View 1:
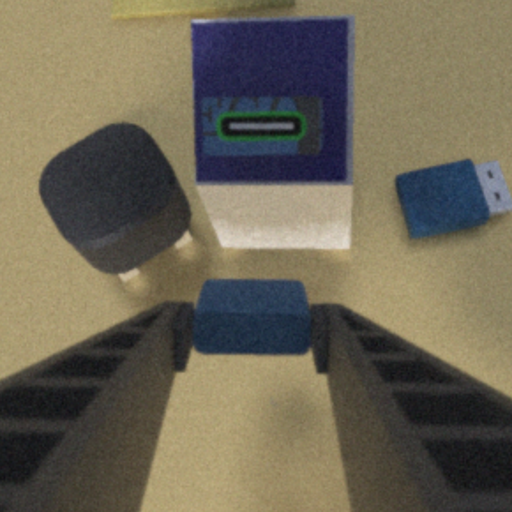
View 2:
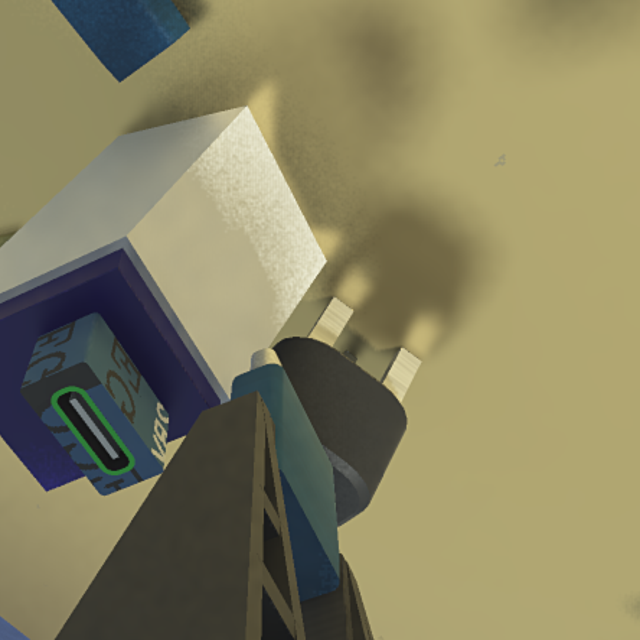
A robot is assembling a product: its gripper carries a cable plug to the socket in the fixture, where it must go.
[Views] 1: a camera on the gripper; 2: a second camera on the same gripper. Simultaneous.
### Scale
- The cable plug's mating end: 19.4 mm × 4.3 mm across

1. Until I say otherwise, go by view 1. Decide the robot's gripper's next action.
Tilt the cable plug's rear end 7 degrees left, pivoting on its tip. Shift the cable plug 38.0 mm up in the image. Then guide it straight in.
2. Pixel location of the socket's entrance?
[260, 126]
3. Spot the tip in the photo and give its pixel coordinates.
[254, 287]
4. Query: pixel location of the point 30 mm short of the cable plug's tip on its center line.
[252, 325]
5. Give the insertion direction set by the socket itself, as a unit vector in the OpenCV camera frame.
[0.12, -0.19, 0.97]
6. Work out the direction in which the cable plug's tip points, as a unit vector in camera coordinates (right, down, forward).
[0.00, -0.19, 0.98]
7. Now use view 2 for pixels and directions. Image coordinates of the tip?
[283, 396]
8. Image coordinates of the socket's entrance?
[94, 432]
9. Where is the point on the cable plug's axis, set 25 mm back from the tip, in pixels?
[283, 487]
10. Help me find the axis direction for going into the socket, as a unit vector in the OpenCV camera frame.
[-0.04, -0.51, 0.86]
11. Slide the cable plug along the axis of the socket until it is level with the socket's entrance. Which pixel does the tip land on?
[280, 359]
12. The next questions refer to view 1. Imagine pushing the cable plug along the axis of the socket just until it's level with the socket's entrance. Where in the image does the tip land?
[259, 276]
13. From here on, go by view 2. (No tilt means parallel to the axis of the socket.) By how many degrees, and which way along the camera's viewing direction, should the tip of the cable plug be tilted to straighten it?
6° toward the camera
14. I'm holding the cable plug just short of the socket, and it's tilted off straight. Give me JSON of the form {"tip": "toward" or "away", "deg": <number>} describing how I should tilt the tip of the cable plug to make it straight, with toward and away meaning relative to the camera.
{"tip": "toward", "deg": 6}
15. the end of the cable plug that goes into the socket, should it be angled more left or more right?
left
